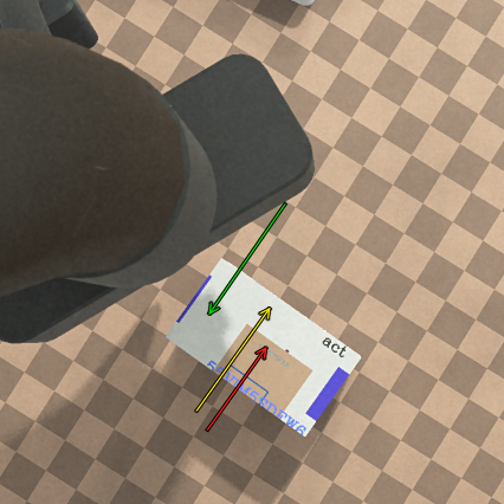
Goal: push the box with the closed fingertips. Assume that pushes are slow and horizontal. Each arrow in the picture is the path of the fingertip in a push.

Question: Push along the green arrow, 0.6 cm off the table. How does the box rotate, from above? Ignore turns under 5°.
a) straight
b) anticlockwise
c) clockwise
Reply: b
